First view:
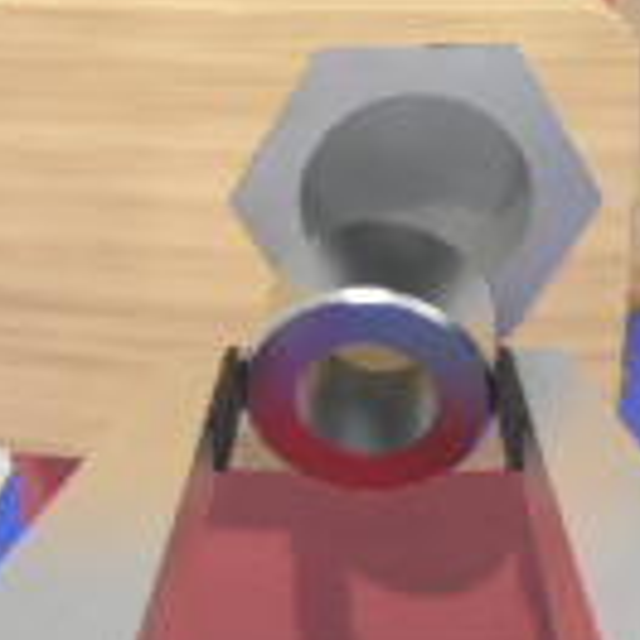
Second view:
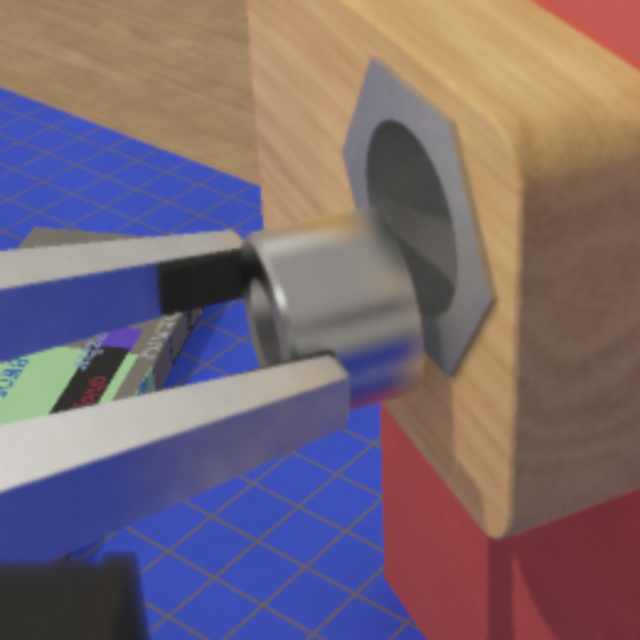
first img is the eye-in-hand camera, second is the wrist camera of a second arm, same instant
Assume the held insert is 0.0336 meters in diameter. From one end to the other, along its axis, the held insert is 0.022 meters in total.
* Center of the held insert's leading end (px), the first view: [380, 320]
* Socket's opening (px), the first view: [416, 203]
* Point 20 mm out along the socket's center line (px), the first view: [422, 261]
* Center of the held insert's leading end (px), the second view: [388, 300]
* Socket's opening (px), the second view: [409, 219]
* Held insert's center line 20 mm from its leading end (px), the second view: [278, 327]
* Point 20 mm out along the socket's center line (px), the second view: [297, 248]
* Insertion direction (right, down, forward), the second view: [0.88, -0.24, 0.41]
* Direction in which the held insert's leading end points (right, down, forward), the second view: [0.92, -0.22, 0.32]
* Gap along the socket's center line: 1.8 mm
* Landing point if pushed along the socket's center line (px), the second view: [397, 297]
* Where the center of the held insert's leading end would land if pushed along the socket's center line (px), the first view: [379, 315]

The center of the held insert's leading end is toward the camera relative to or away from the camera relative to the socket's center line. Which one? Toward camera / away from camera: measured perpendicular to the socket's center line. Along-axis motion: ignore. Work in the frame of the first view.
Away

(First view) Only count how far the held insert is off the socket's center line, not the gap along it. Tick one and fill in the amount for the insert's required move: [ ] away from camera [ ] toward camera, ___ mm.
Toward camera, 18.3 mm

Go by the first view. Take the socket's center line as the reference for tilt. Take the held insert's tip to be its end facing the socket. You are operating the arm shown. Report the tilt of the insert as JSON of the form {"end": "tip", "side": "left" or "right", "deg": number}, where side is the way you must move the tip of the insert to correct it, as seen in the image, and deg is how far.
{"end": "tip", "side": "left", "deg": 5}

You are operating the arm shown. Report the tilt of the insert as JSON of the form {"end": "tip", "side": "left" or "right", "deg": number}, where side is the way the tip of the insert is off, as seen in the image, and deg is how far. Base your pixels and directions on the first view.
{"end": "tip", "side": "right", "deg": 5}

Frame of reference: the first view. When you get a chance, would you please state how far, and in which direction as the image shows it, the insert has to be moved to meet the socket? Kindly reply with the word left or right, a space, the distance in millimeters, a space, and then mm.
right 6.3 mm

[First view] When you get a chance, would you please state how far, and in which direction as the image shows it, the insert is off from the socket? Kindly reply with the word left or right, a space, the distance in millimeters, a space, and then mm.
left 6.3 mm
